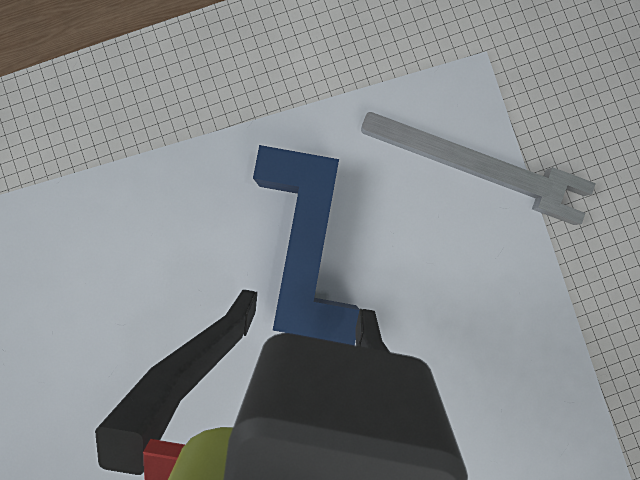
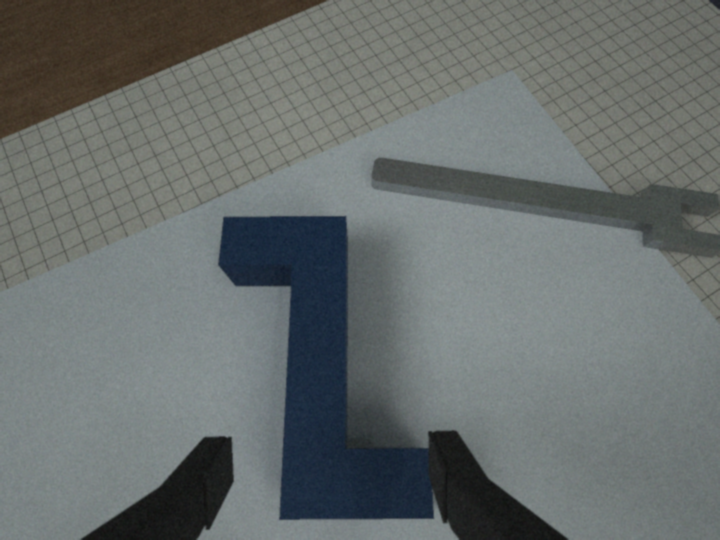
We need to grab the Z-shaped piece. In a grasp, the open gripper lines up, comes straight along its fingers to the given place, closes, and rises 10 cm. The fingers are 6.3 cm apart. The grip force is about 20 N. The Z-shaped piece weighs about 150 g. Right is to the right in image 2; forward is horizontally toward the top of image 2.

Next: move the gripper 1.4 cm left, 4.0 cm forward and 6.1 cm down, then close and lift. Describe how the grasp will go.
It's held firmly, and lifts cleanly.

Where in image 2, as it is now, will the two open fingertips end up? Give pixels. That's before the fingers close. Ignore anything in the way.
(245, 364) and (377, 360)

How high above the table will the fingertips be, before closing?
1.3 cm
